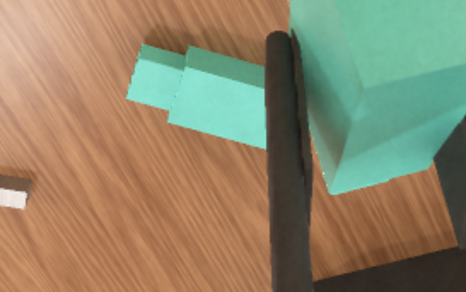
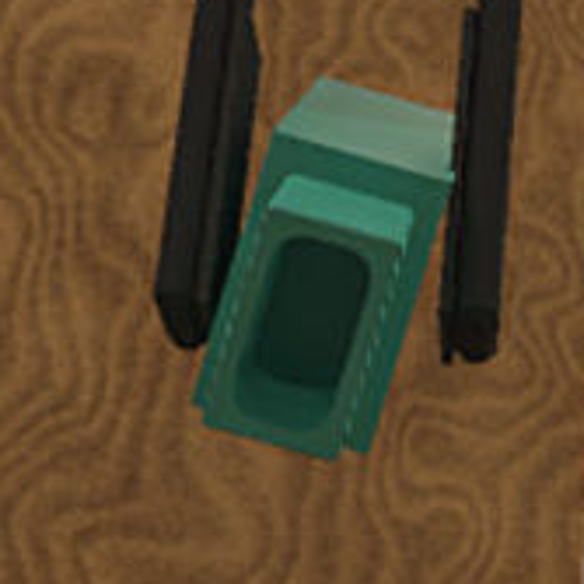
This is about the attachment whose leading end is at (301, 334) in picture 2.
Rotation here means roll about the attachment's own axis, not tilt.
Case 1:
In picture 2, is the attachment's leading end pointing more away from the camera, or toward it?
toward

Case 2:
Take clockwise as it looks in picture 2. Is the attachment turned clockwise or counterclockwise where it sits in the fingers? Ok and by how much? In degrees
13.7° clockwise

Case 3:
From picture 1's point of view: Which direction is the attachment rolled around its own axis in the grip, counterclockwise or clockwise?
counterclockwise

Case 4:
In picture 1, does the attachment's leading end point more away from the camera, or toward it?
away
